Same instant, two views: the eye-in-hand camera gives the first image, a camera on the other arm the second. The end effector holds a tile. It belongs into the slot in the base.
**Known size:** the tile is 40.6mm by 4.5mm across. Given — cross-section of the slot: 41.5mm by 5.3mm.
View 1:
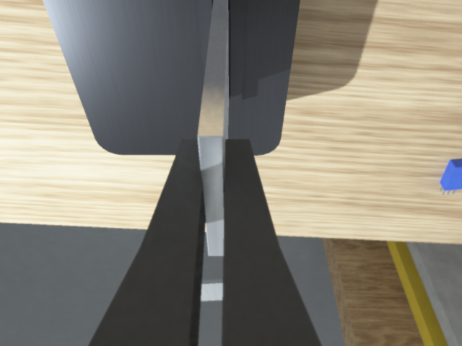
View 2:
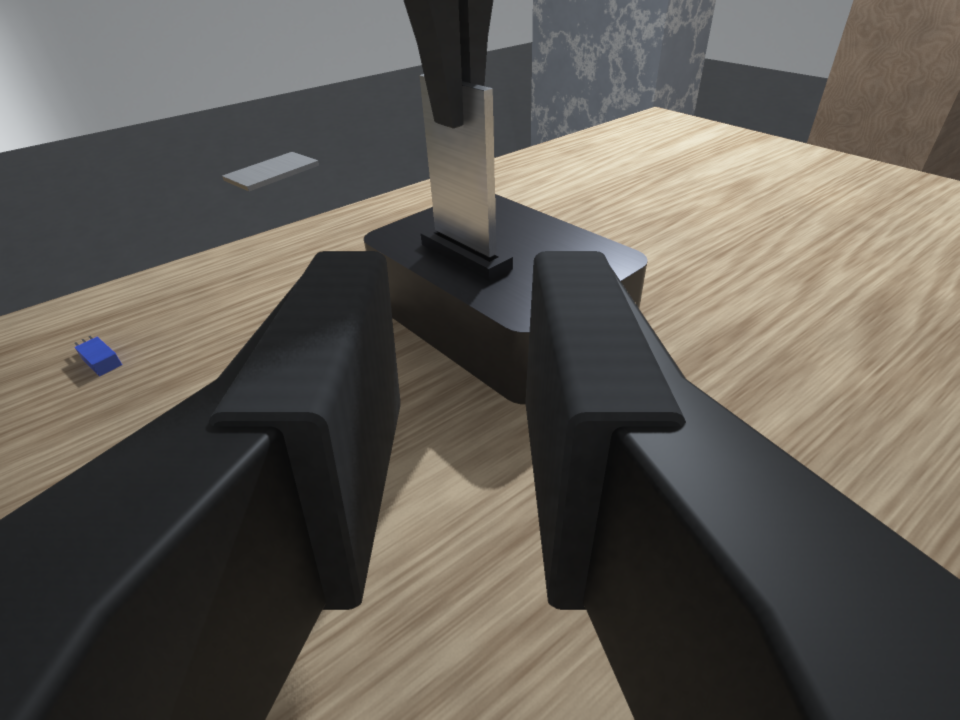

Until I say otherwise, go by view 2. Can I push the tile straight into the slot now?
Yes. It's lined up and straight, so guide it straight in.
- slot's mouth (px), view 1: (222, 51)
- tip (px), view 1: (222, 52)
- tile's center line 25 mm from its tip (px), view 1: (220, 91)
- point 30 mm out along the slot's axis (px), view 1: (220, 97)
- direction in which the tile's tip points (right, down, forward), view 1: [0.01, -0.72, 0.69]
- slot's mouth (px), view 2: (464, 244)
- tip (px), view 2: (464, 241)
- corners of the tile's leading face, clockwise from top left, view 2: (435, 230), (441, 227), (496, 254), (489, 257)
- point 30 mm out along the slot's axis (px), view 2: (460, 184)
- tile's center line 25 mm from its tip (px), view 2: (461, 191)
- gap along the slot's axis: 1.5 mm
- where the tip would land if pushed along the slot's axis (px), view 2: (464, 244)
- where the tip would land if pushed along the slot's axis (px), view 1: (222, 50)
